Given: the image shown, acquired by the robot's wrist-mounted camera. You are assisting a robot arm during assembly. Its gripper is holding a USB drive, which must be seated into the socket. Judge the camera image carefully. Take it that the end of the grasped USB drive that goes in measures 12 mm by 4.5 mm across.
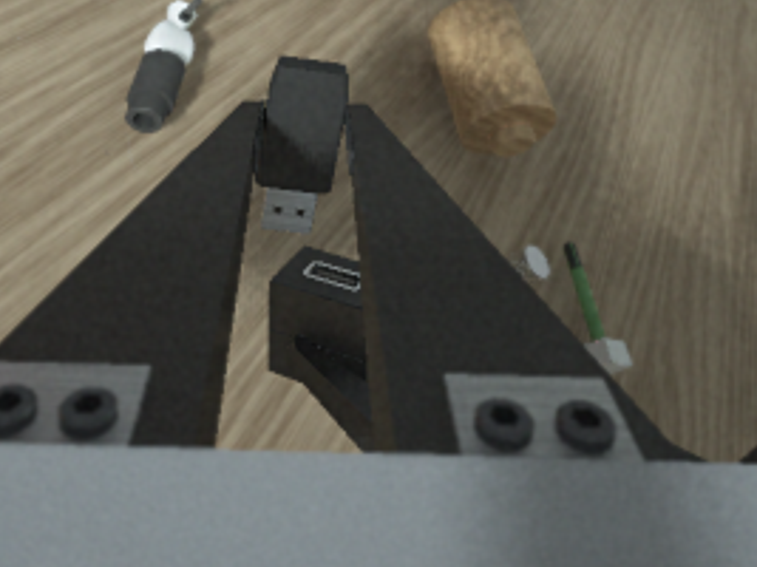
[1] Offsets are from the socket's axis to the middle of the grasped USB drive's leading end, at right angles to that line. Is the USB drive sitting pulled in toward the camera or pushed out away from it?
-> Pushed out away from the camera, 4 mm.

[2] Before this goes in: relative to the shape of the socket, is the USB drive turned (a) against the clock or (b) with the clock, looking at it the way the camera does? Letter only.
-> a

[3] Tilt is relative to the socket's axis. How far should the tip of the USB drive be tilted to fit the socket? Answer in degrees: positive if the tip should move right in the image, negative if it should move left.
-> +7°

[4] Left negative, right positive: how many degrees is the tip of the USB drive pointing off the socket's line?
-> -7°

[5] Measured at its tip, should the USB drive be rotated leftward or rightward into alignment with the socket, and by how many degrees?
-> Rightward, 7°

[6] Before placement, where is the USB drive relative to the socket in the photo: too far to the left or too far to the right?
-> It's too far to the left.

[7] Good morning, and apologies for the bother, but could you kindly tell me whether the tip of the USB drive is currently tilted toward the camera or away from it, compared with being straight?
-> Away

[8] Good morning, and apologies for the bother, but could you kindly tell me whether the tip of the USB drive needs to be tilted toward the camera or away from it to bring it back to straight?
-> Toward

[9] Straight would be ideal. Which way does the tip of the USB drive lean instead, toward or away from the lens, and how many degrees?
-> Away from the lens, 4°
